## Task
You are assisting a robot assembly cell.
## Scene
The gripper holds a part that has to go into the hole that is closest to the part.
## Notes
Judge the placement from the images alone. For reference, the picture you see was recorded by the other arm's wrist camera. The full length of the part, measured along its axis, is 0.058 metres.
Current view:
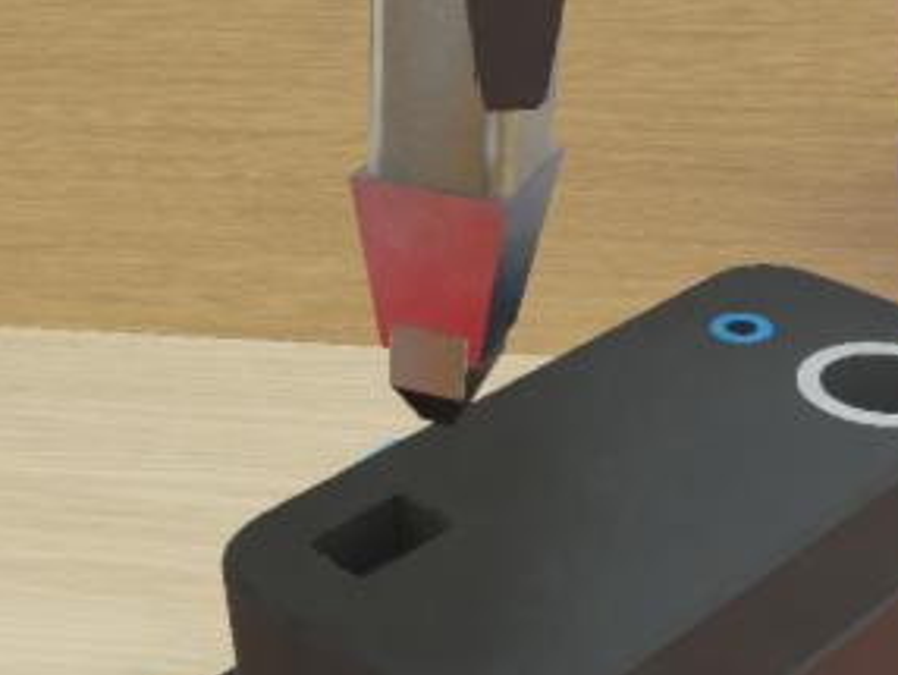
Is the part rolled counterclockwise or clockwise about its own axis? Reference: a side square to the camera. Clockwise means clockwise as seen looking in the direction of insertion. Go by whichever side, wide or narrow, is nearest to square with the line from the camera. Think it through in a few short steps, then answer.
Across its tip, its midline runs from (430, 407) to (461, 414)
Square to the camera, that would run from (428, 410) to (462, 412)
So it's rolled about 20° clockwise
Answer: clockwise
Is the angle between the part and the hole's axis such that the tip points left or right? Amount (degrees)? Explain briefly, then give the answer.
Tip at (445, 411)
30 mm back along its center line: (462, 116)
If it were straight, that would be at (435, 119)
The difference has a component of 27.6 px right
At about 11.21 px/mm, that's 27.6 / 11.21 = 2.5 mm
Its rear end leans asin(2.5 / 30) = 5° that way, so its tip points left
Answer: left, 5°
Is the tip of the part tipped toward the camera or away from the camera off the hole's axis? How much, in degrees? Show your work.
If it were straight, the part would be seen about 59° from end-on
It's seen about 61° from end-on
Its rear end leans 61 - 59 = 2° away from the camera, so its tip points toward the camera
Answer: toward, 2°
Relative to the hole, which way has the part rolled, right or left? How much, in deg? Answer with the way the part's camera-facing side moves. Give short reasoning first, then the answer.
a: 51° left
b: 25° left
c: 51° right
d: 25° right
Across its tip, its midline runs from (430, 407) to (461, 414)
Matched to the hole, that would run from (434, 404) to (457, 417)
So it's rolled about 25° right
Answer: d
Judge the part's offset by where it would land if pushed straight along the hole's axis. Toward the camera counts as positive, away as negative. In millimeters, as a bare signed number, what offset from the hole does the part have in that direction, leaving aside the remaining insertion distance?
4.9
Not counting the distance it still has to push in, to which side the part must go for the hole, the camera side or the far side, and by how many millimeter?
To the far side, 4.9 mm.
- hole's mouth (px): (379, 531)
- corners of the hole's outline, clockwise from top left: (304, 541), (397, 490), (454, 522), (360, 576)
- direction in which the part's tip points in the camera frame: [-0.03, 0.80, 0.59]
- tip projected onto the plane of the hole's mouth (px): (450, 554)
